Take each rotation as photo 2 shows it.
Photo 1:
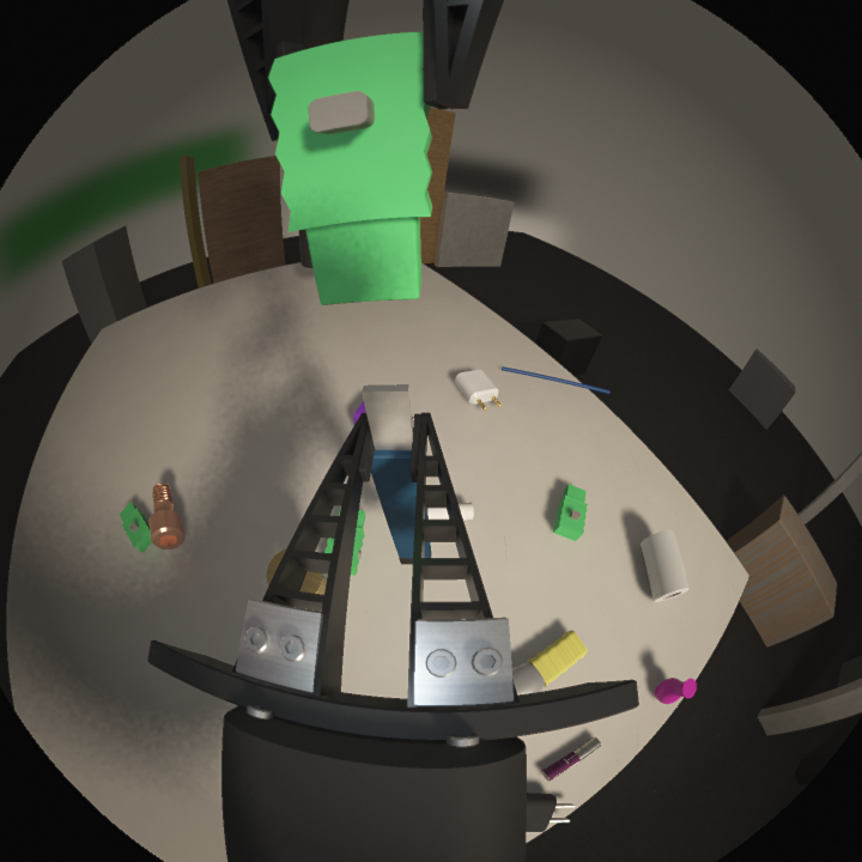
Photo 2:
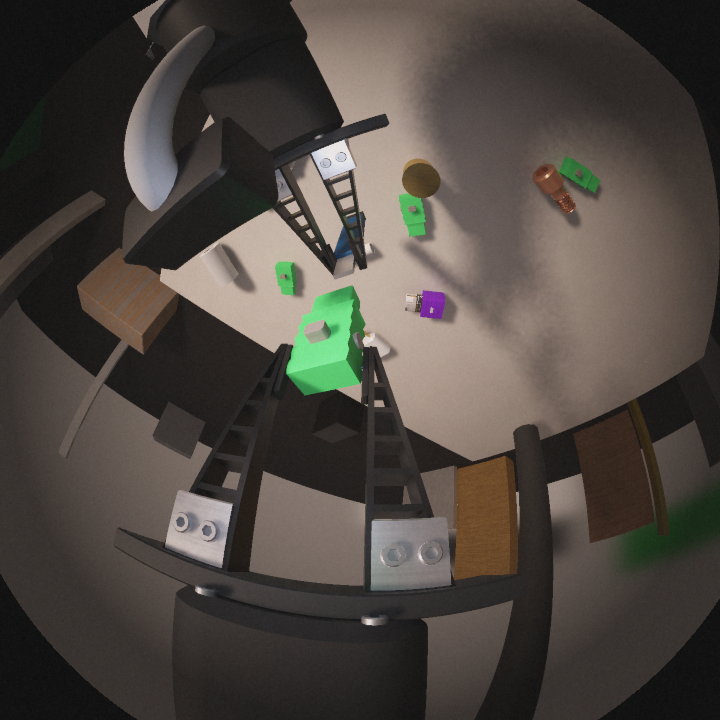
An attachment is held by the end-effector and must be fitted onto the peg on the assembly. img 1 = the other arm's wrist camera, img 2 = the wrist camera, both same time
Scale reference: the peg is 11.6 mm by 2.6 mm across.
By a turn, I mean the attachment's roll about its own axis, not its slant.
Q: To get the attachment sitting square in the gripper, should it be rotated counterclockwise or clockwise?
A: Clockwise
